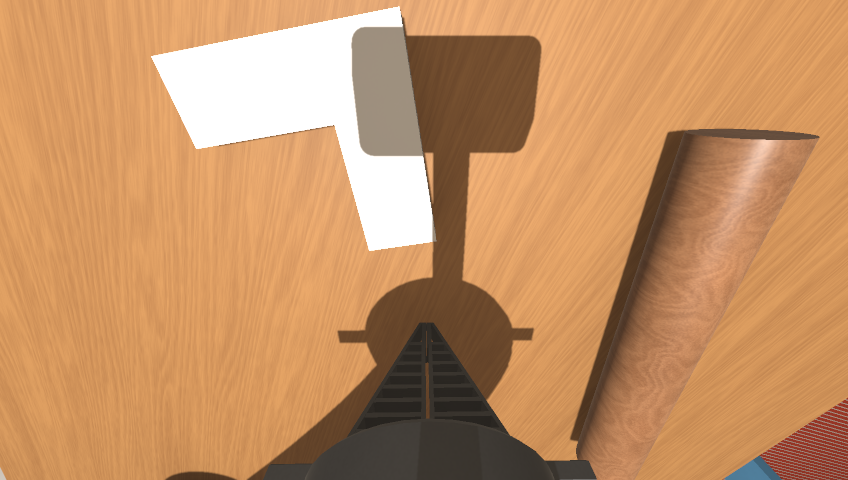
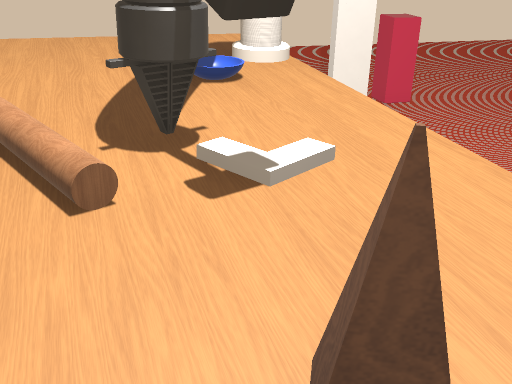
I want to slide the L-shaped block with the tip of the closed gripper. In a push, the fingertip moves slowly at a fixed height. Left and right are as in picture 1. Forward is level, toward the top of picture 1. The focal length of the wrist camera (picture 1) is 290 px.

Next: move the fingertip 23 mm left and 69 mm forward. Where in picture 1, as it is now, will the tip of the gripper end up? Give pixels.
[373, 207]

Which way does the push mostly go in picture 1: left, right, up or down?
up

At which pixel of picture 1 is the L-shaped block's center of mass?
[335, 126]

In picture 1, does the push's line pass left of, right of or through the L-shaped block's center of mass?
Through it

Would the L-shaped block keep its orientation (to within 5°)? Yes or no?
Yes

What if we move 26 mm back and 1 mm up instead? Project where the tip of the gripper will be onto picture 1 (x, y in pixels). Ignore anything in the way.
[426, 365]
